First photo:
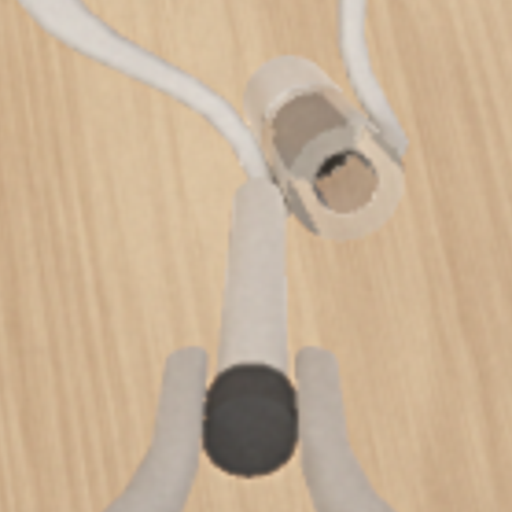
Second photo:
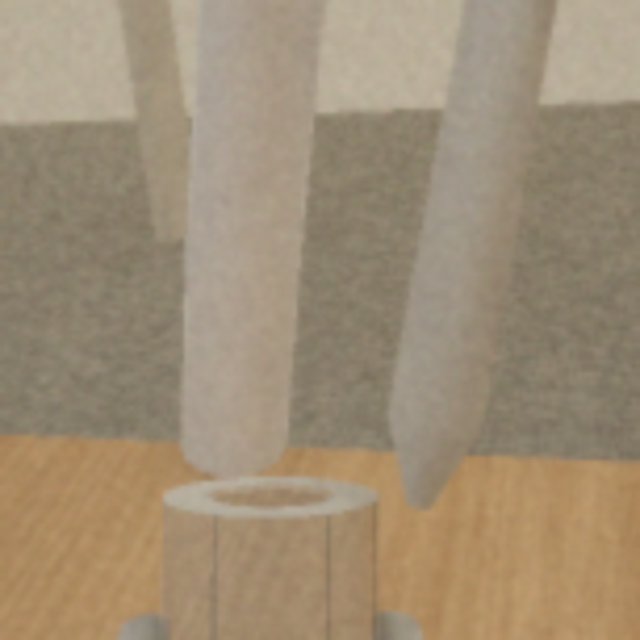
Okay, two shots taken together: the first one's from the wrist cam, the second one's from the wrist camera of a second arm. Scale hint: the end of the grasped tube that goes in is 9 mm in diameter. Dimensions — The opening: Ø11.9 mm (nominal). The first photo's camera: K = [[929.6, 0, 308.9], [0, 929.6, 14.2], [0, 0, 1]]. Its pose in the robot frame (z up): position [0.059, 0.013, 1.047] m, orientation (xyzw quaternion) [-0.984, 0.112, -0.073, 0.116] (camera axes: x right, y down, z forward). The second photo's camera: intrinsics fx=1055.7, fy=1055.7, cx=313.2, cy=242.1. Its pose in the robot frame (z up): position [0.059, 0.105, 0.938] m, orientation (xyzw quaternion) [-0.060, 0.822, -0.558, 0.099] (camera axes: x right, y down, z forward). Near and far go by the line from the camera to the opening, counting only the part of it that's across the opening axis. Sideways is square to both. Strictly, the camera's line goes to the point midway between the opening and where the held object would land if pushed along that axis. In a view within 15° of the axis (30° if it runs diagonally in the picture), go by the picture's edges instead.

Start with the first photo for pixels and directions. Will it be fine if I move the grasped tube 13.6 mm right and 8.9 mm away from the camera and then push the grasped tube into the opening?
No. Swing the grasped tube's rear end 11 degrees right, pivoting on its tip. Then make that move, and push it straight in.
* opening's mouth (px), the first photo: (346, 183)
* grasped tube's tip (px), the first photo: (258, 183)
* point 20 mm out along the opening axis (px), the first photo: (376, 226)
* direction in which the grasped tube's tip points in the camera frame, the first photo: [-0.04, -0.26, 0.97]
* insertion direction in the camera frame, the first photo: [-0.20, -0.17, 0.96]
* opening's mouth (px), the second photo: (271, 494)
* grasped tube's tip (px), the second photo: (418, 506)
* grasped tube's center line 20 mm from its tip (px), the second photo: (456, 299)
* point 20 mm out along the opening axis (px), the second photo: (271, 299)
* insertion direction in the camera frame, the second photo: [0.00, 1.00, -0.05]
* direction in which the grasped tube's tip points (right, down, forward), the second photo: [-0.19, 0.98, -0.06]
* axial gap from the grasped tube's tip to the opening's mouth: 0.3 mm
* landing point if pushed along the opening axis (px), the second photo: (418, 510)
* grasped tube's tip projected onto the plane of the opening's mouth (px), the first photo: (258, 182)
